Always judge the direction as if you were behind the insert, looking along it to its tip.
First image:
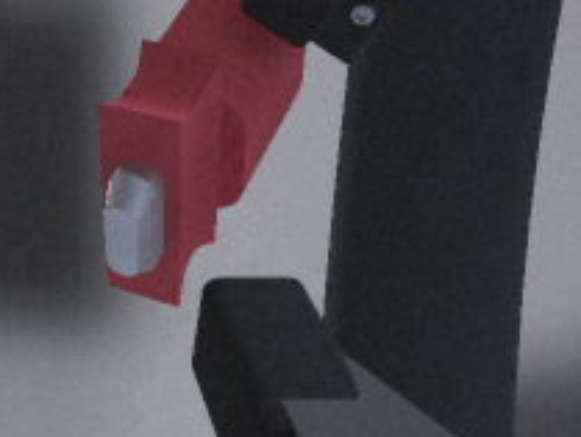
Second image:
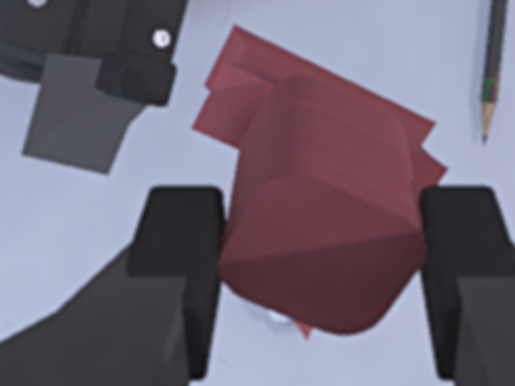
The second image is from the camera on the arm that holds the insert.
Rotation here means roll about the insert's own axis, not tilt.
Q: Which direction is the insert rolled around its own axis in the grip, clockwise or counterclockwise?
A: Clockwise
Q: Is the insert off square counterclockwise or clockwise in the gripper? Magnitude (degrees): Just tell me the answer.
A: 28° clockwise
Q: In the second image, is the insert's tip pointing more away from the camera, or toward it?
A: Away
